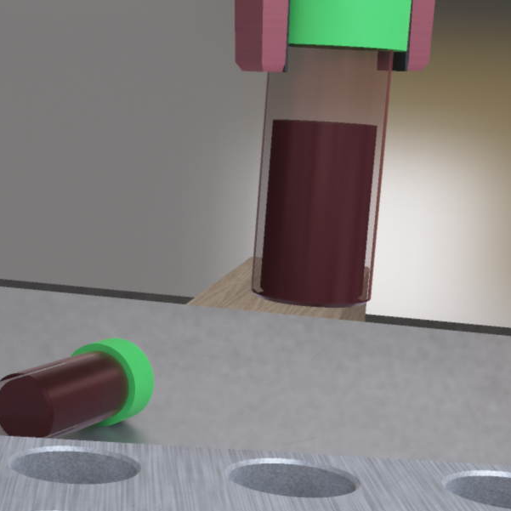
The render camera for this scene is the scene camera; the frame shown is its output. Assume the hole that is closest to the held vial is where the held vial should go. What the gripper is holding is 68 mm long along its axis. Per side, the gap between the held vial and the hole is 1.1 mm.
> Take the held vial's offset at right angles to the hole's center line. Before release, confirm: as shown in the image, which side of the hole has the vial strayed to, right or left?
Right
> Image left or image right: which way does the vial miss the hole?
Image right
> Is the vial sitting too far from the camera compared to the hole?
Yes
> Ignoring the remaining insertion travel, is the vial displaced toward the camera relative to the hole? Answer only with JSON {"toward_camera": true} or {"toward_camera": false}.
{"toward_camera": false}
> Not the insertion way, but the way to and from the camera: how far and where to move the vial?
1.3 mm closer to the camera
